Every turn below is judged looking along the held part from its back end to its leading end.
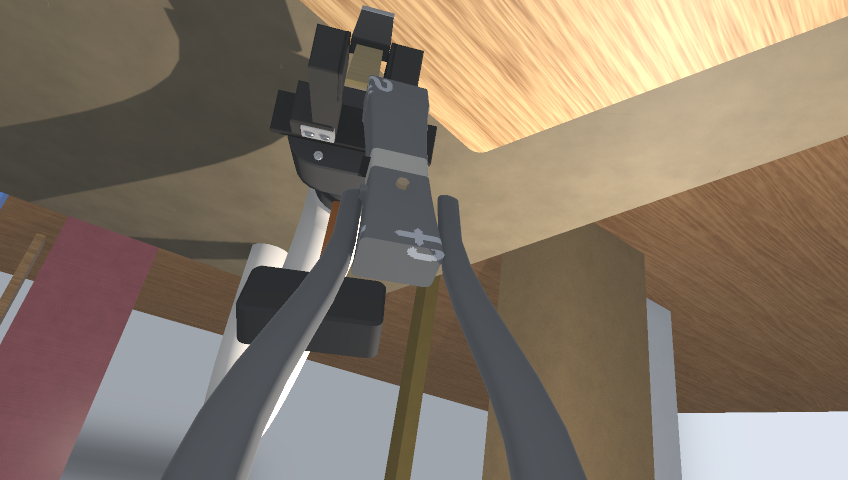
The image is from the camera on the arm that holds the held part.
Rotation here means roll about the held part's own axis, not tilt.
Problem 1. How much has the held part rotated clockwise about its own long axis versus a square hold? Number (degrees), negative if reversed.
12

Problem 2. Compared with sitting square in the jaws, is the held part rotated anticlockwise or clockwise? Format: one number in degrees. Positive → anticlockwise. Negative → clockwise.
-12
